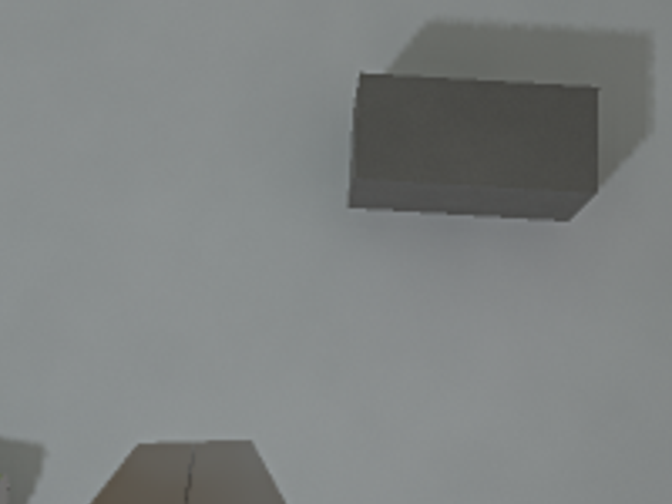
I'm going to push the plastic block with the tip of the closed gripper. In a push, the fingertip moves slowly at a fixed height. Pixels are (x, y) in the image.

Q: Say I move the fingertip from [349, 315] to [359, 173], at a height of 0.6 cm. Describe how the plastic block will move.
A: It slides, and turns clockwise by about 20° (seen from above).

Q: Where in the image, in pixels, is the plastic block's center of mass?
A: [468, 150]

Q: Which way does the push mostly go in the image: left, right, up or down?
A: up
